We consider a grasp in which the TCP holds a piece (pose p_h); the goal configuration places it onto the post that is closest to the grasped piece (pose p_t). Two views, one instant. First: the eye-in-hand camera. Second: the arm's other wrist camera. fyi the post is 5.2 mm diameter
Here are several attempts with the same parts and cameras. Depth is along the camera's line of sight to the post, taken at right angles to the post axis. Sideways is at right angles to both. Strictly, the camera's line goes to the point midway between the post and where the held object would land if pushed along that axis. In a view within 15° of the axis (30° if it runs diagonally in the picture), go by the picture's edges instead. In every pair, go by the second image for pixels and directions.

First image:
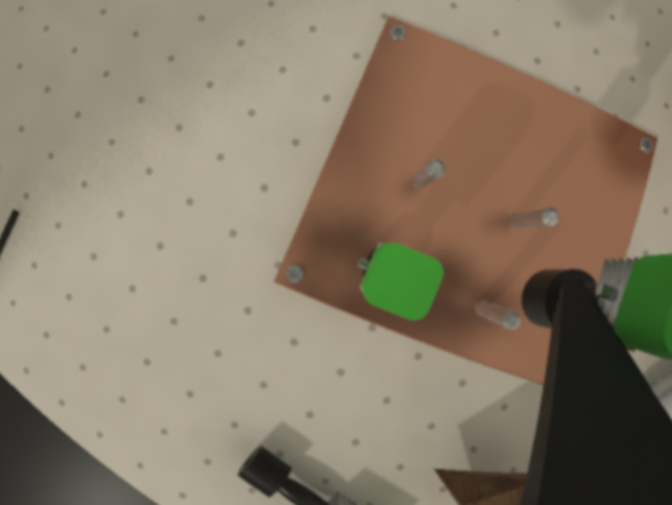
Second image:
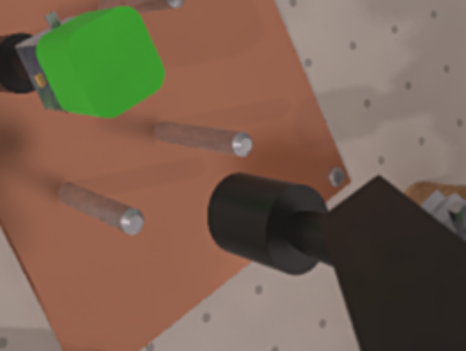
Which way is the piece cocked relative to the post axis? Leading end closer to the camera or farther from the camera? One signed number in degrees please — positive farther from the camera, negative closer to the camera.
-4
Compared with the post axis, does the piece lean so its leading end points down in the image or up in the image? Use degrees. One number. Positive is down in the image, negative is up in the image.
+2
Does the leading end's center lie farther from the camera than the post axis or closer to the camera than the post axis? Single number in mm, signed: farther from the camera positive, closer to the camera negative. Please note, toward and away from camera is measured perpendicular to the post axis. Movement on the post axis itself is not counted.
+3
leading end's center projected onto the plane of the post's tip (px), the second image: [161, 188]
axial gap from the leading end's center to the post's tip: 22 mm

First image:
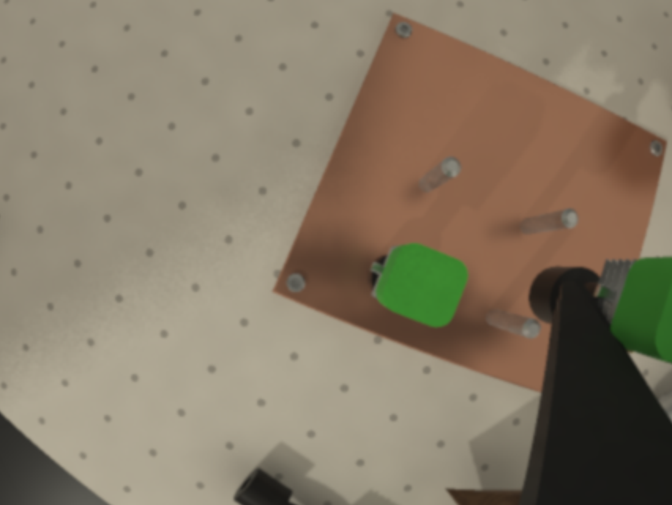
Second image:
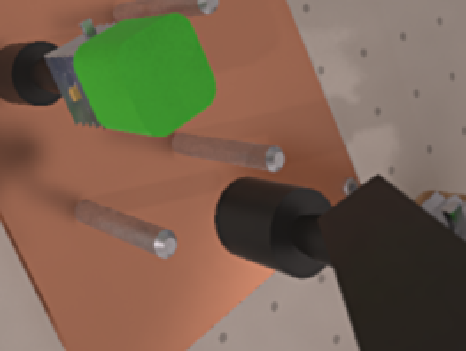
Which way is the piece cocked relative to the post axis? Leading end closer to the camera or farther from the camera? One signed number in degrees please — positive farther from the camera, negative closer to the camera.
+2
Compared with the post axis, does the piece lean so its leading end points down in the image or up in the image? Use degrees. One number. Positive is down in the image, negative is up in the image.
0
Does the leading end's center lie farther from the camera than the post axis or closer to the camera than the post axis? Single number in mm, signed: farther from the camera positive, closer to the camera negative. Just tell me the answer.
+3
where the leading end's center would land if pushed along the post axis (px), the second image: [195, 202]
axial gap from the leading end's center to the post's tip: 13 mm

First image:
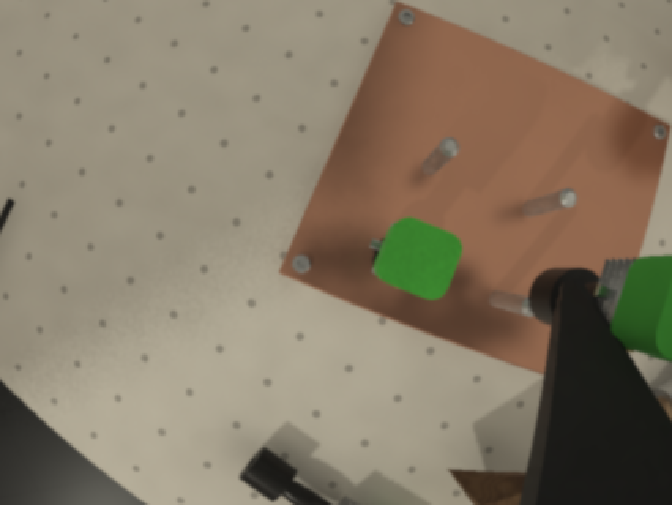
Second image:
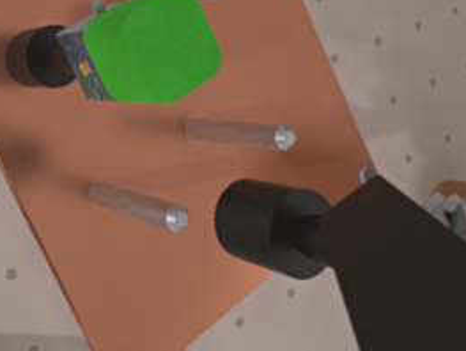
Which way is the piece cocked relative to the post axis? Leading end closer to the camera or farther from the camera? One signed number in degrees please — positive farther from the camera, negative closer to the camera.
0
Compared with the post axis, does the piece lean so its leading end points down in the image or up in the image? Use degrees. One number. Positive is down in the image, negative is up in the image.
0
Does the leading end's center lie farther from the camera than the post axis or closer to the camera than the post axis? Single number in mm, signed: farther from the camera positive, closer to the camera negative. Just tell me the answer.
+1
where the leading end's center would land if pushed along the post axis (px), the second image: [191, 203]
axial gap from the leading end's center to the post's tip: 14 mm

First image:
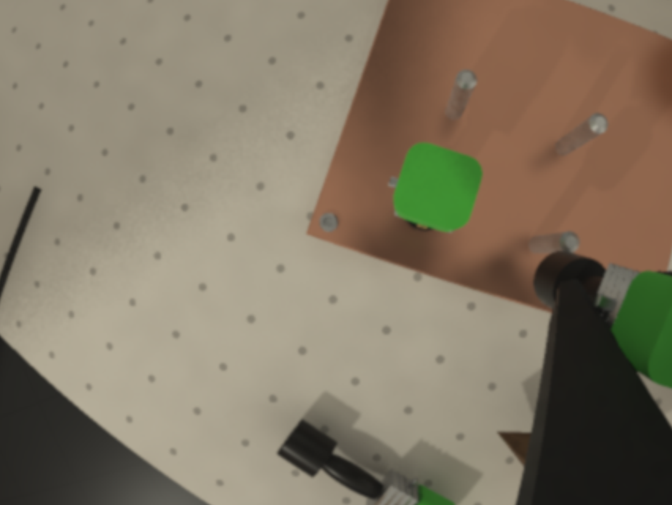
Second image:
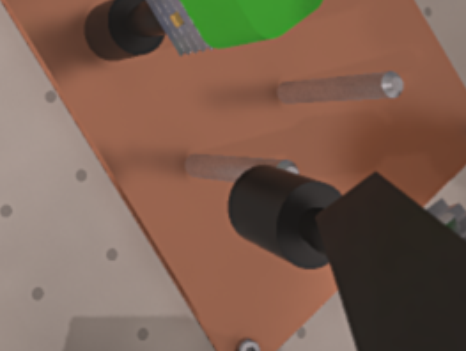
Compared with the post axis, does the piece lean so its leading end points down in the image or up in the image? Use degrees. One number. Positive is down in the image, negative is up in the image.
-9
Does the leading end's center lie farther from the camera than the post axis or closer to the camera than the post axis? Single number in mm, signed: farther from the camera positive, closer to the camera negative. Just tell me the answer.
-7
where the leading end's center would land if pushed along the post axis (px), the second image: [254, 202]
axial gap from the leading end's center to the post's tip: 2 mm

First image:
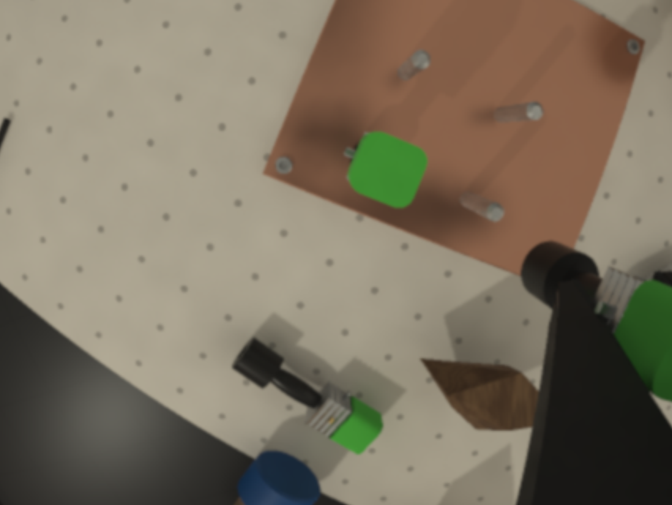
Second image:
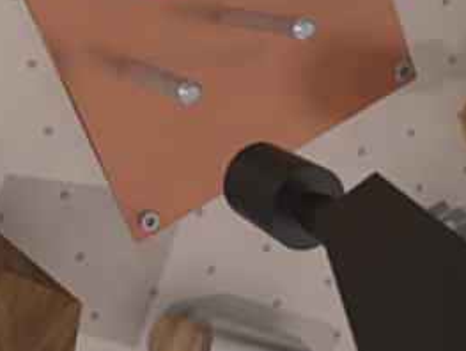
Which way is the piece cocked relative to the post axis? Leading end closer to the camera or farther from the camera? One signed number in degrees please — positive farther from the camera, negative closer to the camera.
-2
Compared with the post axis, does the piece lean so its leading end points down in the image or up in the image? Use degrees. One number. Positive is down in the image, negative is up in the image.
-1
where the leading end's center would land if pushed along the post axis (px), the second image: [175, 134]
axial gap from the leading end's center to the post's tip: 29 mm

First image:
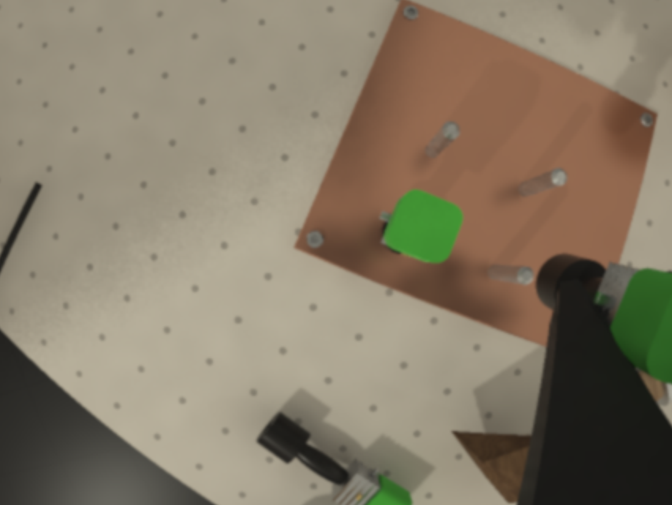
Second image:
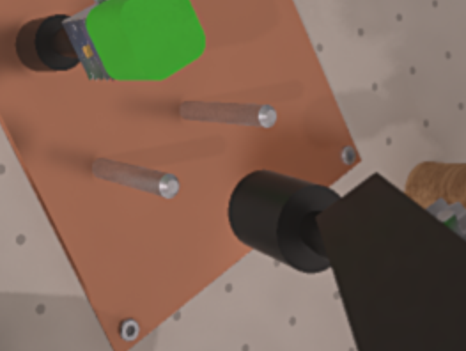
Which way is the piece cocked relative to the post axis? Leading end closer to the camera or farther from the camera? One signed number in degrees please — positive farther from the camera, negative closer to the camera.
+5
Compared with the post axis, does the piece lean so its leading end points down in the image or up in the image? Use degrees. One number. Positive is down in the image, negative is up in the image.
-4
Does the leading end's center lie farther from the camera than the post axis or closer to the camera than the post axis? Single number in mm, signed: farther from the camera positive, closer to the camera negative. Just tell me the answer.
-2
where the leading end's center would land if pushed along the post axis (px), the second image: [166, 184]
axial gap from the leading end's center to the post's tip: 28 mm
